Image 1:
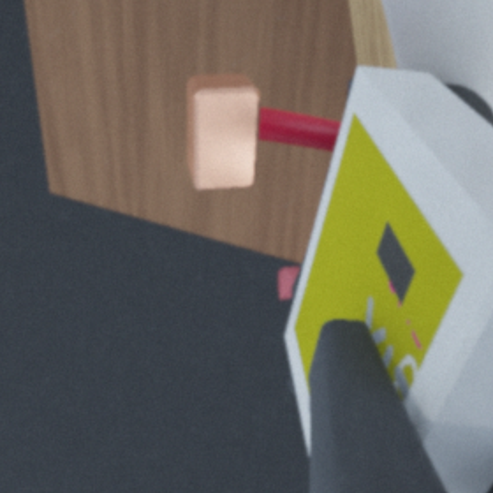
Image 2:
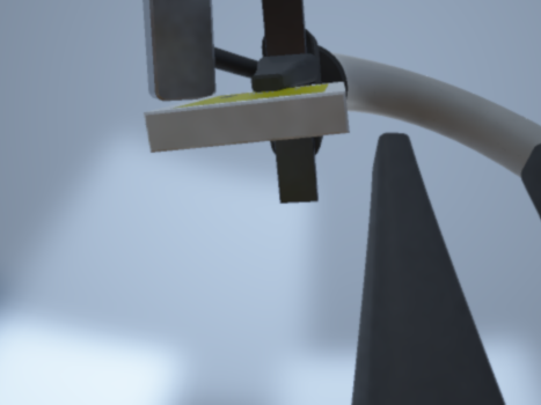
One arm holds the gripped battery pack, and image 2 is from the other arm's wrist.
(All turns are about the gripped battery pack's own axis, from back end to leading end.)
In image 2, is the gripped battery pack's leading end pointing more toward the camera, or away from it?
Toward

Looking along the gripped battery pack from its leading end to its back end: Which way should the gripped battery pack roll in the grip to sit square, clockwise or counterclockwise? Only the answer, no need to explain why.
Clockwise
